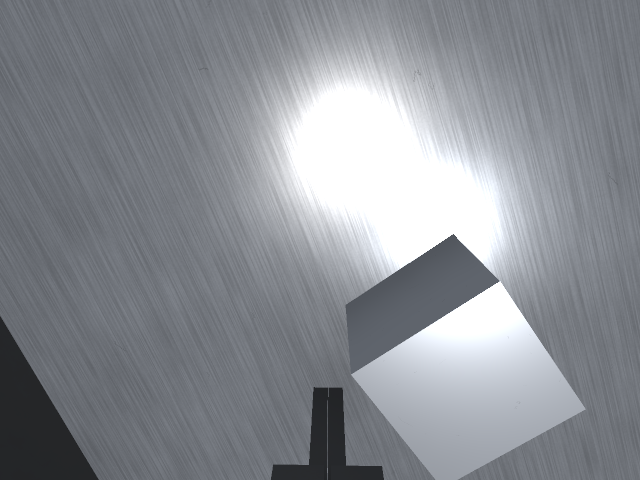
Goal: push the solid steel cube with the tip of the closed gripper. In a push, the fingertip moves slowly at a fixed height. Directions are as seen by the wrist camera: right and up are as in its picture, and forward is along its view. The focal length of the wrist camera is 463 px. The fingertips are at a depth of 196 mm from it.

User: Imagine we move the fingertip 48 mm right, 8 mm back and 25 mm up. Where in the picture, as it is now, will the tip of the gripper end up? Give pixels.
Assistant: (445, 349)

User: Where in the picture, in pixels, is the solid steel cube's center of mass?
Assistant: (448, 349)

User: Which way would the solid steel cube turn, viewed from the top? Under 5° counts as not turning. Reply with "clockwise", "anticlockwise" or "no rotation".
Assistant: anticlockwise

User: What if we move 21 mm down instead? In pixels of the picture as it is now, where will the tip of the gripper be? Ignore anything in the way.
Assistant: (327, 455)
